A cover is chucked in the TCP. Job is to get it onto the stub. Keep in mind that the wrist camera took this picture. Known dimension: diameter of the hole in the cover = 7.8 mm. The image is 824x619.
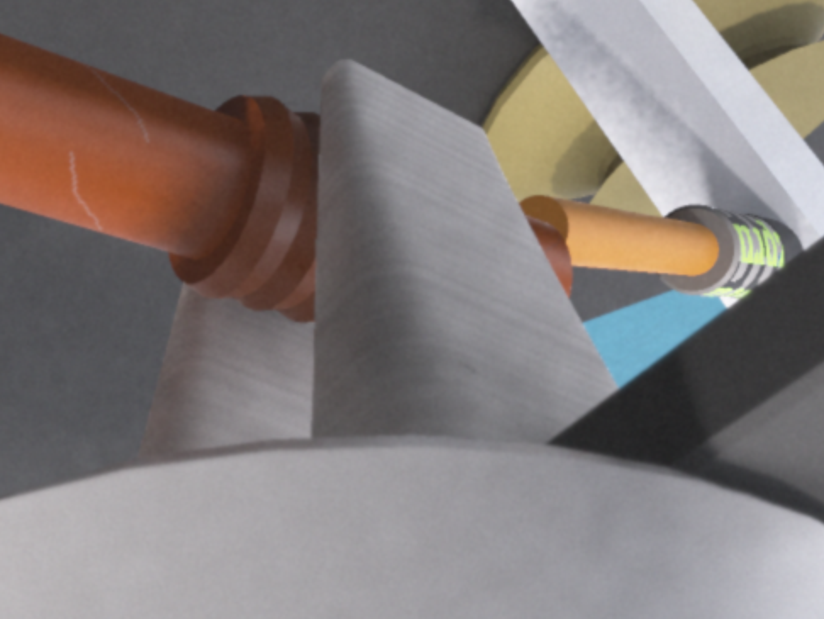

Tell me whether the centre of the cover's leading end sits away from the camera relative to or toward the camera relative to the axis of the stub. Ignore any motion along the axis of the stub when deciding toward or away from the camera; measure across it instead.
toward
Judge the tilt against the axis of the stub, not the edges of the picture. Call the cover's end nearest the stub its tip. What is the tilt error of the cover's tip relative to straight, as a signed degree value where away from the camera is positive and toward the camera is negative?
-22°
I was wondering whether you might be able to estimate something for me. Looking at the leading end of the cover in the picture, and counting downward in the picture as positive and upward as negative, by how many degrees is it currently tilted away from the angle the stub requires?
+11°
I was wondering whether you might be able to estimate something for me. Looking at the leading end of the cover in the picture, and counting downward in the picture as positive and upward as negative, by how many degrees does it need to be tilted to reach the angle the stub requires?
-11°
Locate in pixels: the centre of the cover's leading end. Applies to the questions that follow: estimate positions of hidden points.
(523, 289)
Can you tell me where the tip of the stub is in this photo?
(537, 228)
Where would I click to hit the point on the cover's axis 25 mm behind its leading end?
(306, 218)
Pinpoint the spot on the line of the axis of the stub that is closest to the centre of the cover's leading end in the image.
(481, 220)
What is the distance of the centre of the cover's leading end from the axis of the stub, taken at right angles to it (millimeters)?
8.1 mm
